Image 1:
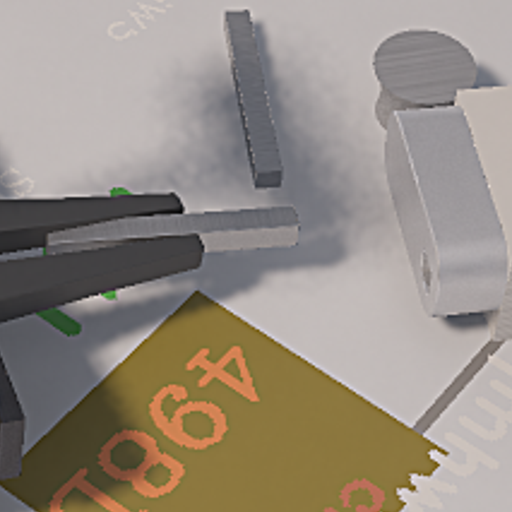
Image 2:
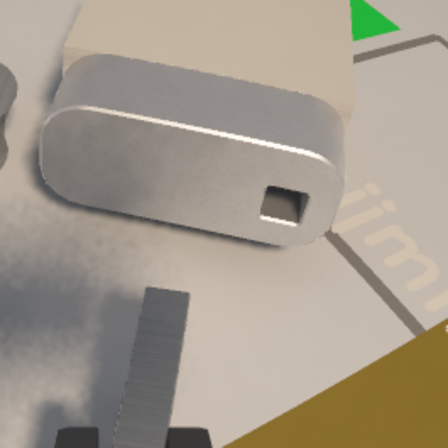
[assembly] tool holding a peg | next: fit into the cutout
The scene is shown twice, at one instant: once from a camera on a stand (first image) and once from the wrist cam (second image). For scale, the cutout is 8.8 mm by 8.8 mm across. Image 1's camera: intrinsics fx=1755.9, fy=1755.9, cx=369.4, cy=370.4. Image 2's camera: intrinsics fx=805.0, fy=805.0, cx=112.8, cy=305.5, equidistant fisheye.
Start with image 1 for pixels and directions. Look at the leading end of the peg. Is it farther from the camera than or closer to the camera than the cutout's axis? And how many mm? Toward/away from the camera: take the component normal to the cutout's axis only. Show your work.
Image 1: tip at [295, 225], cutout at [425, 272]
Image 2: tip at [166, 303], cutout at [283, 206]
Let g be the gap along the axis, d the offset away from image 1's camera, and s the offset downward in image 1
s ≈ -16.1 mm
In image 1 it looks 33.8 mm out along the axis: 0.97 g + 0.23 d = 33.8
In image 2 it looks -18.9 mm across the axis (right is positive): -0.75 d + 0.66 s = -18.9
Solving: g = 32.2 mm, d = 11.0 mm
Answer: farther, 11.0 mm
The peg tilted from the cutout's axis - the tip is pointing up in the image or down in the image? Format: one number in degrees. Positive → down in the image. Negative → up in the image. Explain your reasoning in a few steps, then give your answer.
Tip at [295, 225]
50 mm back along its center line: [110, 239]
If it were straight, that would be at [110, 243]
The difference has a component of 4.6 px up in the image
At about 3.79 px/mm, that's 4.6 / 3.79 = 1.2 mm
Its tail end leans asin(1.2 / 50) = 1° that way, so its tip points down in the image
Answer: +1
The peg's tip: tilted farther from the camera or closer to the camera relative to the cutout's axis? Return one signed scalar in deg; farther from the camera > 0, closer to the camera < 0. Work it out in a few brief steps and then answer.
If it were straight, the peg would be seen about 81° from end-on
It's seen about 77° from end-on
Its tail end leans 81 - 77 = 4° closer to the camera, so its tip points farther from the camera
Answer: +4
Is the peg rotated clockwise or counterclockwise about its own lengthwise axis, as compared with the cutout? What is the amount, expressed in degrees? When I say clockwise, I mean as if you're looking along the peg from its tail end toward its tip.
counterclockwise, 5°
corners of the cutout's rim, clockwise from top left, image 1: [423, 249], [431, 274], [427, 295], [420, 270]
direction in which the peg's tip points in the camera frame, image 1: [0.96, -0.09, 0.25]
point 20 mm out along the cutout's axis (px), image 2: [277, 279]
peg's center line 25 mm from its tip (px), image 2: [144, 420]
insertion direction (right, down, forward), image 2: [0.20, -0.77, 0.61]
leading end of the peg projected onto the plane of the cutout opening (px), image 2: [191, 180]
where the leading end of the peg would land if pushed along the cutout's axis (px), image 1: [410, 214]
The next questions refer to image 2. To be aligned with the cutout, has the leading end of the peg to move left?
no
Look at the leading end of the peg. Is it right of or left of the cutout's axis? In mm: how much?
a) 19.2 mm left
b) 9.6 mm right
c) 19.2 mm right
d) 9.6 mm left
a
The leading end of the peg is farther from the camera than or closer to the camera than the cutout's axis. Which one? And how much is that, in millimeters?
closer, 3.3 mm
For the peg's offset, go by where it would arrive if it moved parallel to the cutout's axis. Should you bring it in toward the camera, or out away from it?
Out away from it
